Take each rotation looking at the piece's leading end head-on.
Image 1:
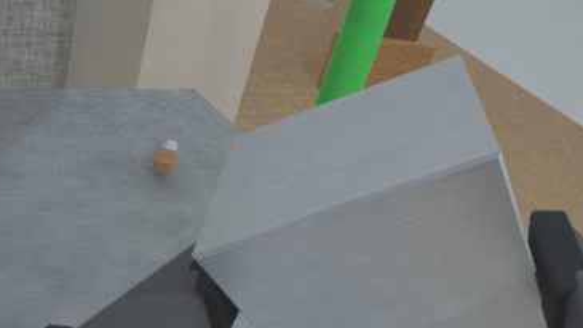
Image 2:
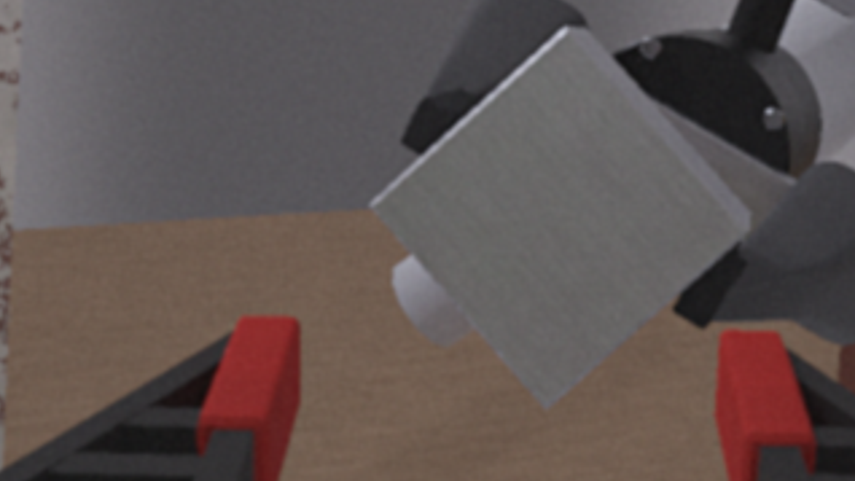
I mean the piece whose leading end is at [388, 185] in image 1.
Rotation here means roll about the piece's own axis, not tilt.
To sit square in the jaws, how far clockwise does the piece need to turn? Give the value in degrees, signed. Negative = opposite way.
-18
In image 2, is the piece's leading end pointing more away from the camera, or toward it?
toward
